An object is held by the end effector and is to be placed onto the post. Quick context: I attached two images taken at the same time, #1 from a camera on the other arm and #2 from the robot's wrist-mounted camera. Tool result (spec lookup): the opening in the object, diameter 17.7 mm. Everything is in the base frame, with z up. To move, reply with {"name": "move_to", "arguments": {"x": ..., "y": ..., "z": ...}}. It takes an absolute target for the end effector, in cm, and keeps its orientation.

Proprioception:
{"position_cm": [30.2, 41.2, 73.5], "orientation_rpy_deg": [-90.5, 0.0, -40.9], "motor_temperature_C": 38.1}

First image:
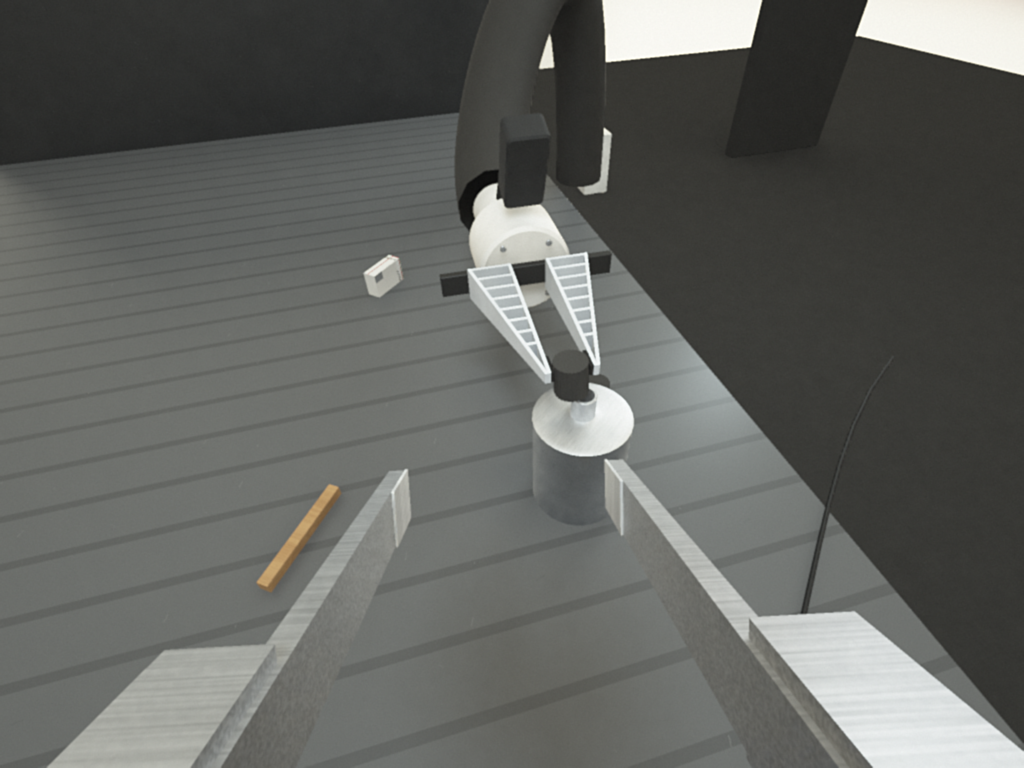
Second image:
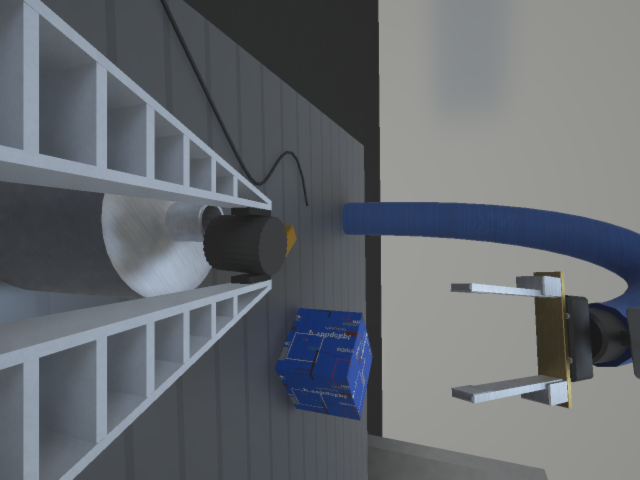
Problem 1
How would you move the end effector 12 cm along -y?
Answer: {"name": "move_to", "arguments": {"x": 30.2, "y": 29.2, "z": 73.5}}
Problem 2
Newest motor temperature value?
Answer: 38.1 C
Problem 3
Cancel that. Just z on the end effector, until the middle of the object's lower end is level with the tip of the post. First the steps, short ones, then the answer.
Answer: Now at [30.2, 41.2, 73.5]
Move by [0.0, 0.0, -0.5]
x: 30.2 + 0.0 = 30.2
y: 41.2 + 0.0 = 41.2
z: 73.5 - 0.5 = 73.0
So: {"name": "move_to", "arguments": {"x": 30.2, "y": 41.2, "z": 73.0}}
